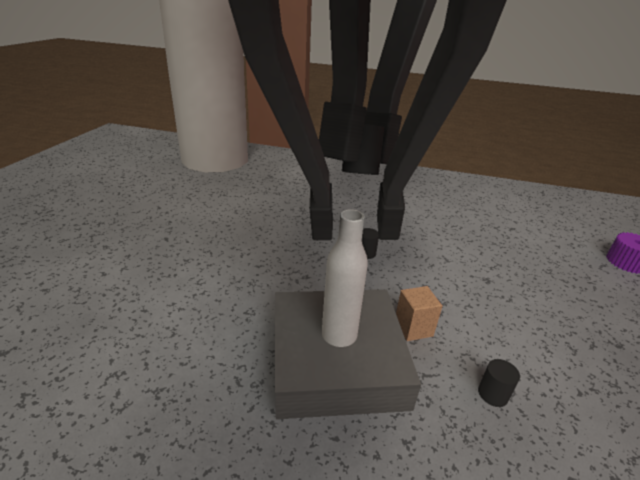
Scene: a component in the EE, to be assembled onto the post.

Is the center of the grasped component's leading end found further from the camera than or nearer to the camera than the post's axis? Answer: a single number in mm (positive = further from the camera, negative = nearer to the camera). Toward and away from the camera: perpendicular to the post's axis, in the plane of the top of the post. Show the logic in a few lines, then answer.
Leading end at (360, 173), post at (352, 215)
Gap along the axis ≈ 18.4 mm
Pushed straight on, it lands at (355, 212)
Its miss has a component of 2.9 px further from the camera
Scale that way ≈ 1.14 px/mm
Offset = 2.9 / 1.14 = 2.5 mm
Answer: 2.5

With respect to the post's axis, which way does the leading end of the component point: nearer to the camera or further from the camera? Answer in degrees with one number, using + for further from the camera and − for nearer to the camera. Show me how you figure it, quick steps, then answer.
If it were straight, the component would be seen about 66° from end-on
It's seen about 88° from end-on
Its top leans 88 - 66 = 22° further from the camera, so its leading end points nearer to the camera
Answer: -22

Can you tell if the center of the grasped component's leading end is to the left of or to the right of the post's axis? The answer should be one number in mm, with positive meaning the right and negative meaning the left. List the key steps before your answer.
Leading end at (360, 173), post at (352, 215)
Gap along the axis ≈ 18.4 mm
Pushed straight on, it lands at (355, 212)
Its miss has a component of 3.0 px to the right
Scale that way ≈ 2.33 px/mm
Offset = 3.0 / 2.33 = 1.3 mm
Answer: 1.3
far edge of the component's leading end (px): (360, 172)
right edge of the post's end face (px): (364, 216)
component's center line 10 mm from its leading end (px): (362, 148)
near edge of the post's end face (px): (351, 221)
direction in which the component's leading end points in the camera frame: [-0.08, 0.97, 0.21]
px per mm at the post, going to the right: 2.3
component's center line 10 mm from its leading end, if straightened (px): (362, 149)
